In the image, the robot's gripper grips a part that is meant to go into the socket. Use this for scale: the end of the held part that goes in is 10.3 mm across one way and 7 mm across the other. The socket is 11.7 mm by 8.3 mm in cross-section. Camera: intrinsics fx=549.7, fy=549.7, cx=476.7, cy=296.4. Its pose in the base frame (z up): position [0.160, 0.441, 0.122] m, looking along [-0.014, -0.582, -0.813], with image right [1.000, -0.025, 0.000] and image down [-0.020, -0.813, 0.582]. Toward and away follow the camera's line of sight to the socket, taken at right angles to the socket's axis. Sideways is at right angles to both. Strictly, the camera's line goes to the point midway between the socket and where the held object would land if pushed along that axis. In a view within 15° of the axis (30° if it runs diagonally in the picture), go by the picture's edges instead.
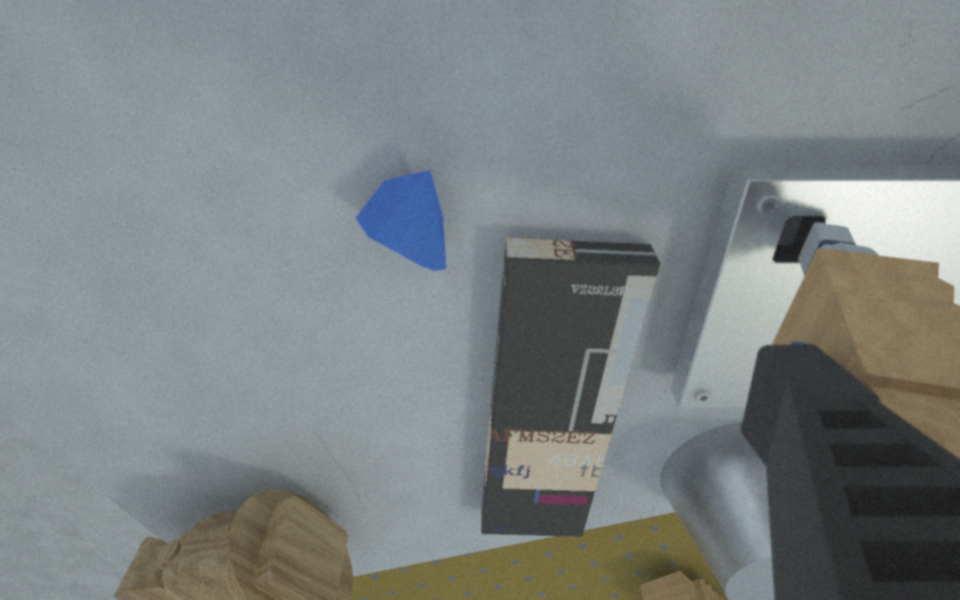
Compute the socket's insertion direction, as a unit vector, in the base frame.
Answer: [0.00, 0.00, -1.00]
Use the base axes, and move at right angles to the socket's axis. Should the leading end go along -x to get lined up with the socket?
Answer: yes
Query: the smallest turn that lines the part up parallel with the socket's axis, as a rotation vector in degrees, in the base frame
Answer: [-5, 14, 0]
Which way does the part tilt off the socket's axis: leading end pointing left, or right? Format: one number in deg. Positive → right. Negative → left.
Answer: 13
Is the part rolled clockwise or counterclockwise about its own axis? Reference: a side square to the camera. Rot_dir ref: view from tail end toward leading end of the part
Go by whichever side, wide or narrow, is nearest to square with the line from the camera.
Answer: clockwise
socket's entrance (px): (798, 240)
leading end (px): (820, 239)
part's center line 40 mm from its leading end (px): (872, 369)
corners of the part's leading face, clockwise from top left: (814, 222), (842, 225), (827, 256), (800, 252)
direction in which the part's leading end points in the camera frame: [0.24, -0.63, 0.74]
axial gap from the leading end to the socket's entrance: 1.7 mm
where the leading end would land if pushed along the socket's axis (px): (817, 235)
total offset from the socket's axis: 4.0 mm
